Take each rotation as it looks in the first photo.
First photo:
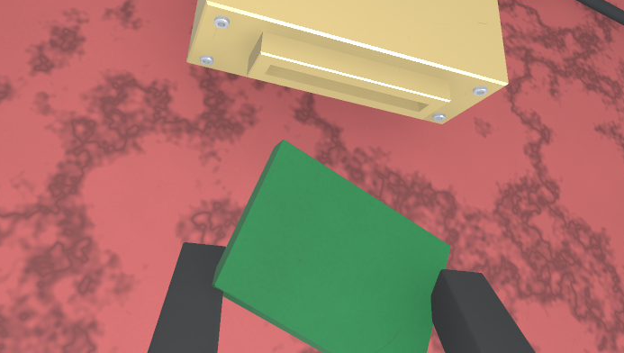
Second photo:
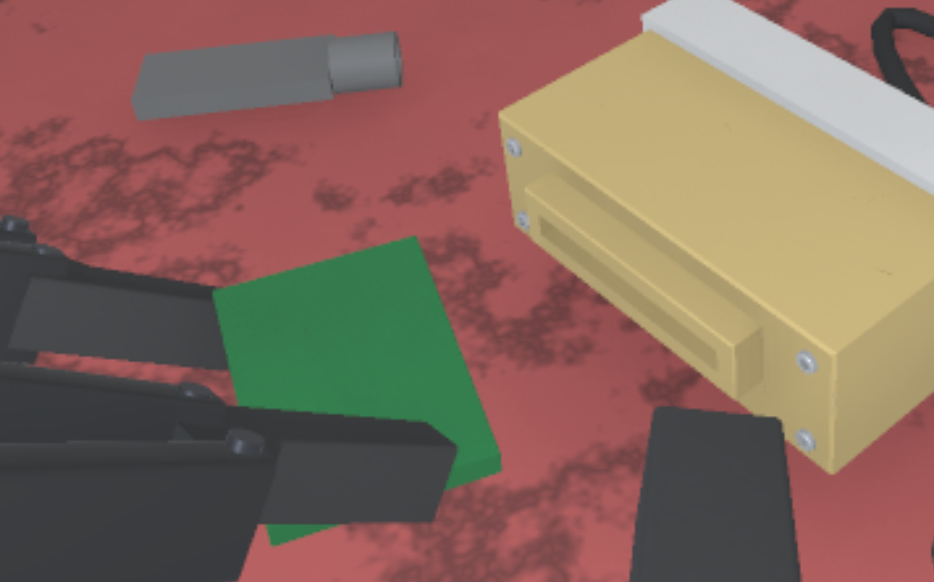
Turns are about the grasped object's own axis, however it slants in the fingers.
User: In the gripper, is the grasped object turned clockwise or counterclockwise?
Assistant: clockwise
